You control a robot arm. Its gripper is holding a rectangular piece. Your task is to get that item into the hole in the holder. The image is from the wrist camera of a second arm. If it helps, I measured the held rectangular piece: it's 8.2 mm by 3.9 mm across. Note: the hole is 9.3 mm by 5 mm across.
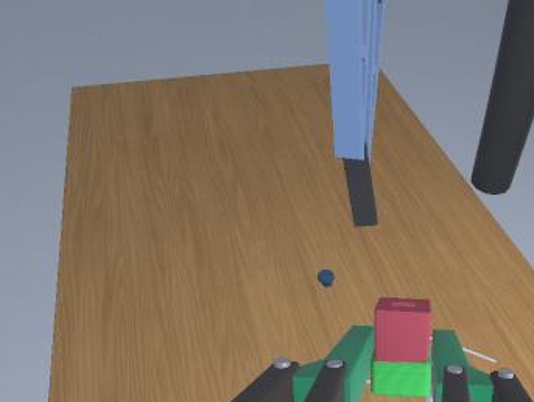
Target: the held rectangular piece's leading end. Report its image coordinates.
[366, 225]
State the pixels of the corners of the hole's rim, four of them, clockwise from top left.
[392, 301], [415, 303], [415, 307], [391, 305]
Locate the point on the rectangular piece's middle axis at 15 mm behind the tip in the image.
[359, 182]
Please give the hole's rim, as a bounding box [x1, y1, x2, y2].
[391, 301, 415, 307]
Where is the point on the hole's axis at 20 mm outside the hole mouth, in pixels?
[405, 254]
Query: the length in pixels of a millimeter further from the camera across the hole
0.8
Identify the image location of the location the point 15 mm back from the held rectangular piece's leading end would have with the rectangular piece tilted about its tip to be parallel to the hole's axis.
[366, 181]
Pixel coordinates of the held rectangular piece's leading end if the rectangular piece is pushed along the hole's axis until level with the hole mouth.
[367, 301]
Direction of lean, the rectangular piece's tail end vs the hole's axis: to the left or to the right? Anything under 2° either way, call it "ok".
left
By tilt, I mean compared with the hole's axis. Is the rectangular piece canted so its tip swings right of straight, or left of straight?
Right
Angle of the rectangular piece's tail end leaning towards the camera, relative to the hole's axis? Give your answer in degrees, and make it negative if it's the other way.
3
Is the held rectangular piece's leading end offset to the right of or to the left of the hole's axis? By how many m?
0.0146 m left
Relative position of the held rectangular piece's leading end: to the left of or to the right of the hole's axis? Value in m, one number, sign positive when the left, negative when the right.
0.0146
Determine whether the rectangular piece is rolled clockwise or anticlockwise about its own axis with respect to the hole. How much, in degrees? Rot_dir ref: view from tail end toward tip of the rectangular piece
Unclear from this view: somewhere between 13° clockwise and 19° anticlockwise. I'd look again from closer, or from another side.
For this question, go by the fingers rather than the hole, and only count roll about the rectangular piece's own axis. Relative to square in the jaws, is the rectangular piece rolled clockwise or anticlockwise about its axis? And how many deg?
Unclear from this view: somewhere between 9° clockwise and 24° anticlockwise. A closer look or another angle would help.
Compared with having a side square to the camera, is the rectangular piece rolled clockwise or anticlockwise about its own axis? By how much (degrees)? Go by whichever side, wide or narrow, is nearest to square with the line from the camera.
Hard to tell from this view: probably between 26° clockwise and 7° anticlockwise. A closer look or another angle would help.
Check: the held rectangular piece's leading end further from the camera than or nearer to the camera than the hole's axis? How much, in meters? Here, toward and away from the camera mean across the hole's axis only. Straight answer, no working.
0.0029 m further
